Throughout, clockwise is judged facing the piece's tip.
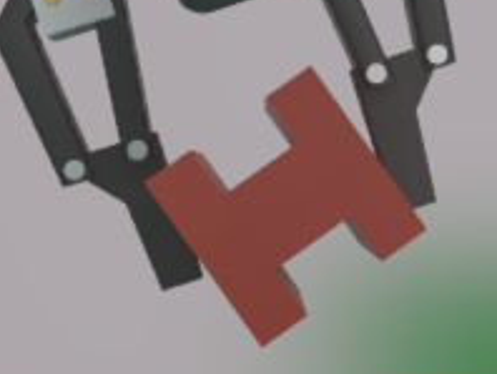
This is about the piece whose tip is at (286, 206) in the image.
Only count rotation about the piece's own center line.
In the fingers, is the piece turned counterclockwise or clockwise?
Counterclockwise
